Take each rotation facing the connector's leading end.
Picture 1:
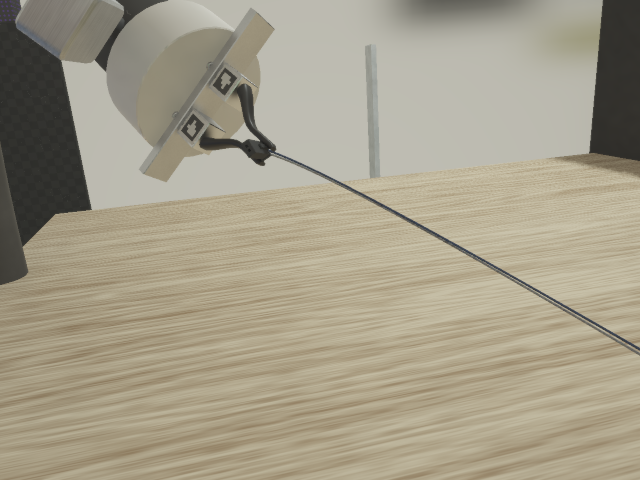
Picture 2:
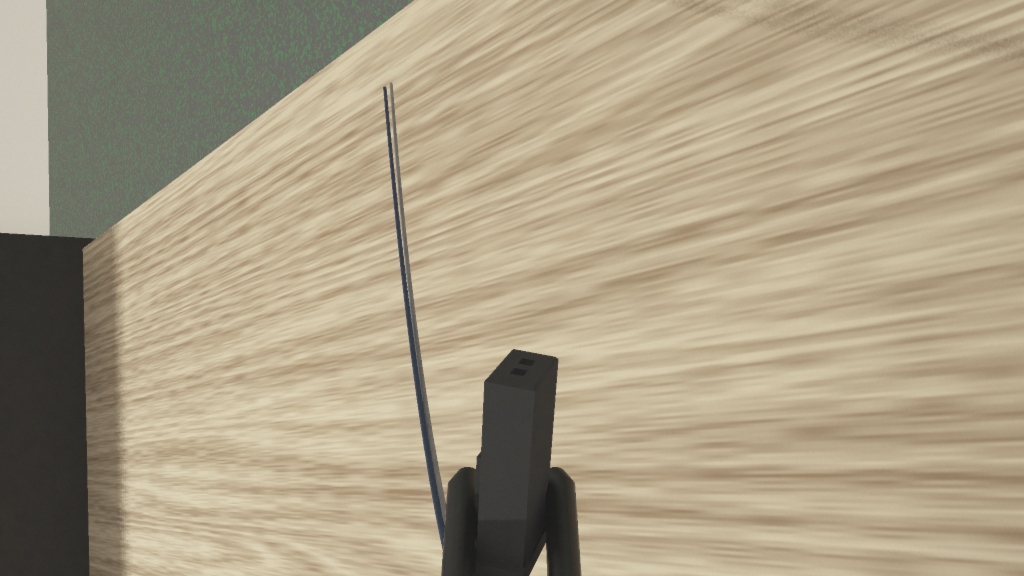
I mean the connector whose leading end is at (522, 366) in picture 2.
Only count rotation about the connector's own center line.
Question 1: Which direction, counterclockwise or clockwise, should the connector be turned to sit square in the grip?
counterclockwise
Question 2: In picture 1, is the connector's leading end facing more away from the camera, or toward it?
toward
